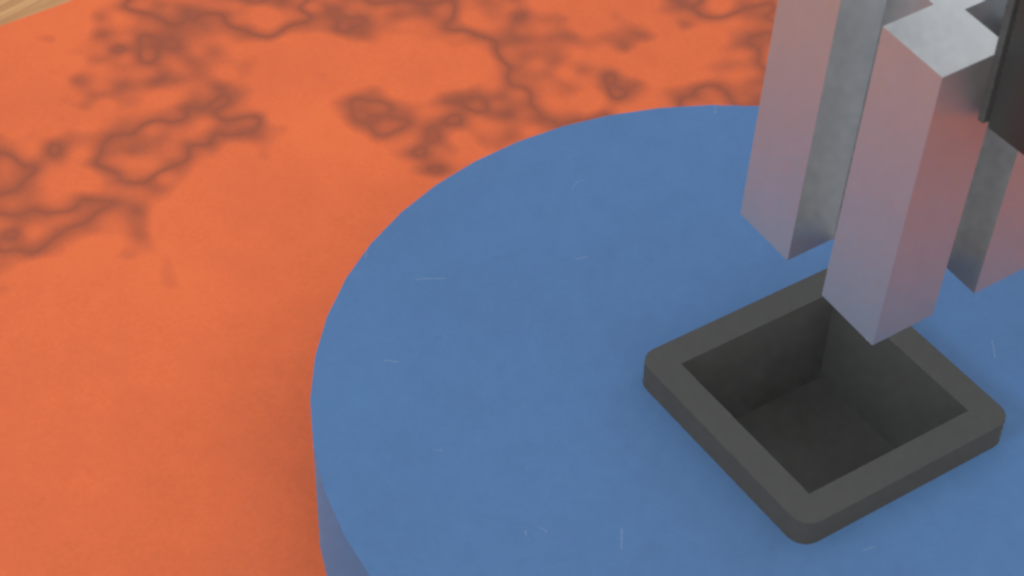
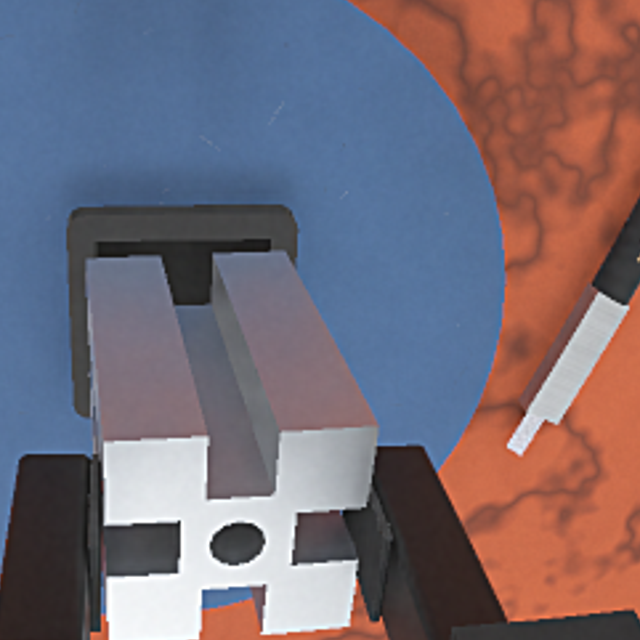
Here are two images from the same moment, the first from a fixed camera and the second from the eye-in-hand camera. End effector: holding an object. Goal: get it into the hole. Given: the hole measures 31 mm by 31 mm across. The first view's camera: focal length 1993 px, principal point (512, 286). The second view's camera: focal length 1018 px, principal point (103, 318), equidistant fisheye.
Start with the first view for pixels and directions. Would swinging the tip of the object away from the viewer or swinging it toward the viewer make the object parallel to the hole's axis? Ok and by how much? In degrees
toward, 3 degrees
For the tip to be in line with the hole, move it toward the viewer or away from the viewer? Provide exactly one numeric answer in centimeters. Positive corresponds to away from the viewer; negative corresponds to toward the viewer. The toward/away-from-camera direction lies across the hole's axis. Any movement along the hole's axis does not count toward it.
-0.68
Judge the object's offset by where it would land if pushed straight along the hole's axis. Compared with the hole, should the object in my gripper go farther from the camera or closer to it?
It should go closer to the camera.
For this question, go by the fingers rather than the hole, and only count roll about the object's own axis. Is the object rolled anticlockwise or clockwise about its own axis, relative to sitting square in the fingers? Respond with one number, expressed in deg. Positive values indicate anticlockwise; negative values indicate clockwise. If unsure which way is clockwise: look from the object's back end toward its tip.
0
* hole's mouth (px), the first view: (823, 386)
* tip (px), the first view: (884, 238)
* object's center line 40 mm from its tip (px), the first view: (938, 25)
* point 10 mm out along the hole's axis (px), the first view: (832, 340)
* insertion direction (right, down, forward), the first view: [-0.02, 0.73, 0.69]
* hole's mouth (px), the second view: (182, 320)
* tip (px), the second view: (185, 343)
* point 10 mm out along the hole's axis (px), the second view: (185, 345)
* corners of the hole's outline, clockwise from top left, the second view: (94, 241), (270, 239), (263, 393), (98, 396)
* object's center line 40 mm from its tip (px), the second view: (225, 497)
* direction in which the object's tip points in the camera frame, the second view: [-0.05, -0.44, 0.89]
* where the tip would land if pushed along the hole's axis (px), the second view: (176, 279)
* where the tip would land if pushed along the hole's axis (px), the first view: (859, 362)
